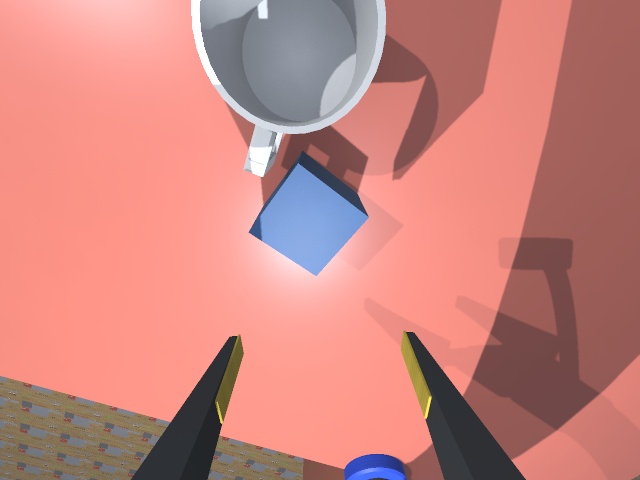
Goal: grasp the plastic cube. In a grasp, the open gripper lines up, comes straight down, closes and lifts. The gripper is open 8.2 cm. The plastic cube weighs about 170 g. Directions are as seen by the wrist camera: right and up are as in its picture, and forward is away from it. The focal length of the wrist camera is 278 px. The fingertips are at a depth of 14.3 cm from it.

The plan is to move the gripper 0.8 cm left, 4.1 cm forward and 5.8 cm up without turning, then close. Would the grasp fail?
Yes.

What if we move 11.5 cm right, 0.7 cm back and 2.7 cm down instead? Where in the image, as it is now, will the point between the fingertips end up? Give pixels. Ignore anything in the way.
(556, 402)

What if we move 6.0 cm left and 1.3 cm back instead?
(194, 351)
